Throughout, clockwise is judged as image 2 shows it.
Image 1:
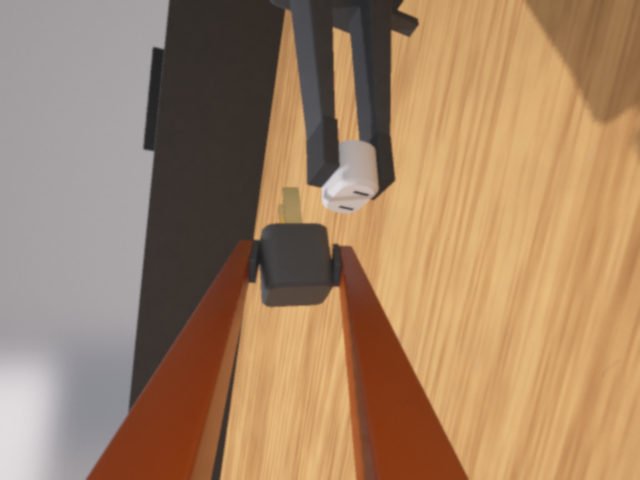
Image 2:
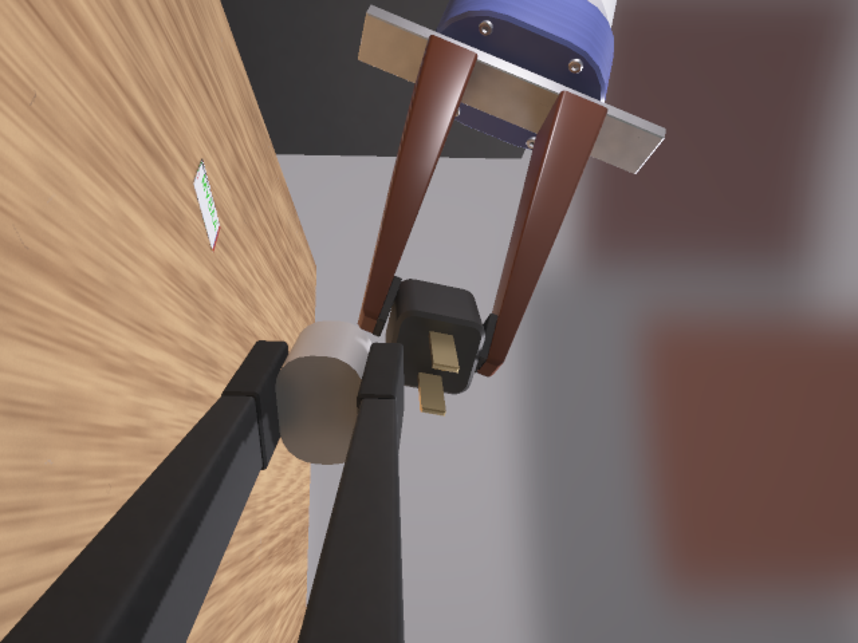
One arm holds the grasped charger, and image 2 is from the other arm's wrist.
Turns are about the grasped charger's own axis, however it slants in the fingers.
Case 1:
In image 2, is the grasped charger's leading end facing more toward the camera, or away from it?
Toward
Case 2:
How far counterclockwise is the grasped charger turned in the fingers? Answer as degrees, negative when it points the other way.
+7
